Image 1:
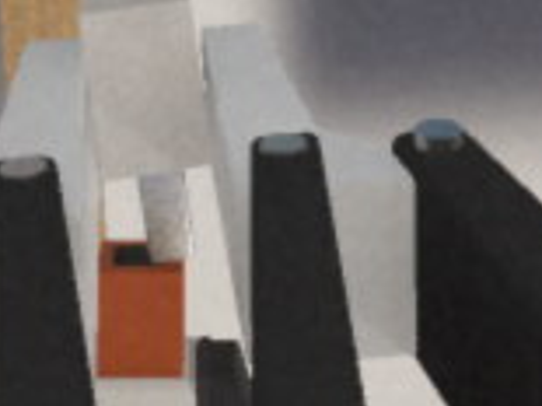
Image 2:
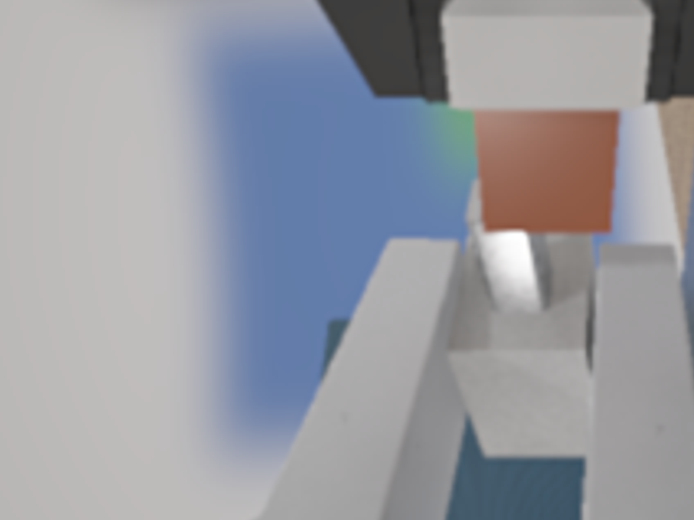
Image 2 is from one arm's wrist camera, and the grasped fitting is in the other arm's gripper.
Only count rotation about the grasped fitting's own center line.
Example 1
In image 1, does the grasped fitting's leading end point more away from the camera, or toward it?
away
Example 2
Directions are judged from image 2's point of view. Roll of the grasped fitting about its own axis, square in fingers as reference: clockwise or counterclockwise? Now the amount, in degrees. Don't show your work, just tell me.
counterclockwise, 0.3°
